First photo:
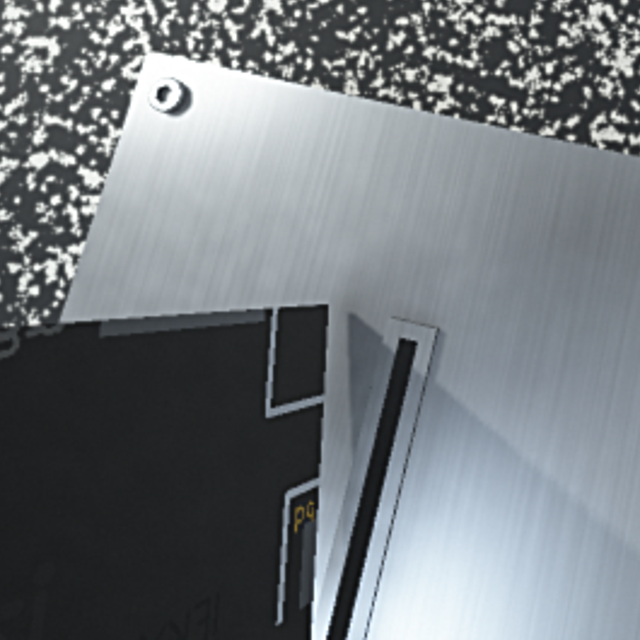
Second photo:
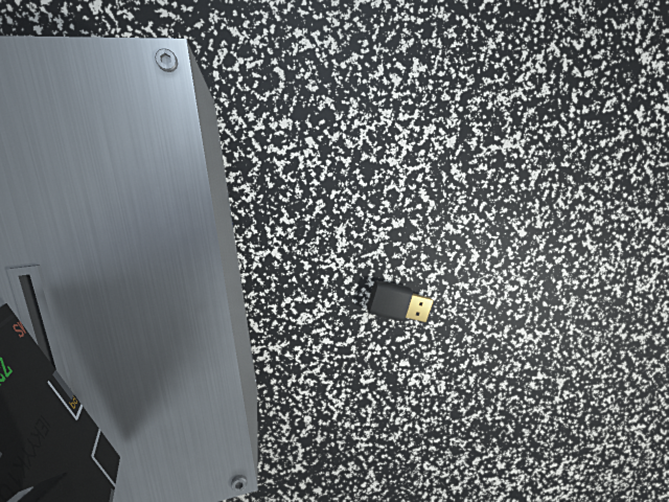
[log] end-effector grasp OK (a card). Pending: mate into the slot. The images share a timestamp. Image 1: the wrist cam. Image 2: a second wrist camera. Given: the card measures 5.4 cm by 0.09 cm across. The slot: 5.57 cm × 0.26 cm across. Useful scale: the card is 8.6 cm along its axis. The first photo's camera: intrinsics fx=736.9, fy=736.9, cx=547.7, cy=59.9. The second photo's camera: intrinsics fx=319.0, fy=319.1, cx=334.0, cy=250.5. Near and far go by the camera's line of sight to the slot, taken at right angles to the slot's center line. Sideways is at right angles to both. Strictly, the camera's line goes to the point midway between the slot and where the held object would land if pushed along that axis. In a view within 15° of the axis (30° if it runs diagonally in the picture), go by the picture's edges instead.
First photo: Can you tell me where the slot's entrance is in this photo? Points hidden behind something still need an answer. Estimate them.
(352, 570)

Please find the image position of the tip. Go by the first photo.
(314, 539)

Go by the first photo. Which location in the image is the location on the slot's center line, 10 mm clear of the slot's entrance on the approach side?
(323, 613)

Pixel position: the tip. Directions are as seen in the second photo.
(67, 388)

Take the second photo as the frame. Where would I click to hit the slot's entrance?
(51, 372)

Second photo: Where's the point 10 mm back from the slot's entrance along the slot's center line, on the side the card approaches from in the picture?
(26, 393)

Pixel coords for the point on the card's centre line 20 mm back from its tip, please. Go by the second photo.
(42, 436)

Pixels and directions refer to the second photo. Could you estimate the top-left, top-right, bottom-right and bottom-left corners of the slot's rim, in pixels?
(18, 275), (29, 274), (80, 456), (70, 459)

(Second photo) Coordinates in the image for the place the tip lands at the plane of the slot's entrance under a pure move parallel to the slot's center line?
(74, 380)

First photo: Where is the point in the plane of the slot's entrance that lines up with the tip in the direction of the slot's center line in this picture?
(325, 527)

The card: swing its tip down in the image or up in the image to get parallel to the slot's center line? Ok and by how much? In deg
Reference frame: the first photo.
4 degrees up

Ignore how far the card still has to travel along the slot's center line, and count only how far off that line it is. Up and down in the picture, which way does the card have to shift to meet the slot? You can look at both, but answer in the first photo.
Down

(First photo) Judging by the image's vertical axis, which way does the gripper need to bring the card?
Down

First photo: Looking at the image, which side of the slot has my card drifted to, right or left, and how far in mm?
Left, 3.8 mm

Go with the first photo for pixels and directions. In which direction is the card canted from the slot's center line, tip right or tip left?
Right

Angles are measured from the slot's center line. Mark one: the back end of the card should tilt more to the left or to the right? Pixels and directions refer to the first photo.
right

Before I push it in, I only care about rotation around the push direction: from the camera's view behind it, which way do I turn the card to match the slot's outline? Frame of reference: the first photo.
Clockwise

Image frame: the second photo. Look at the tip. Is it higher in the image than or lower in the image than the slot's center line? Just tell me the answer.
Lower

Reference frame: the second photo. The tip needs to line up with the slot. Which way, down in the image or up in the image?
Up

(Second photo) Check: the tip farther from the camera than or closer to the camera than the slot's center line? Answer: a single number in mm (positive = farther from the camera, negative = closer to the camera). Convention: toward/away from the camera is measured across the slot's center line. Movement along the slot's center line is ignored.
-1.5

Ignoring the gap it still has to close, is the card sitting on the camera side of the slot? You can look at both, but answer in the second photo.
Yes
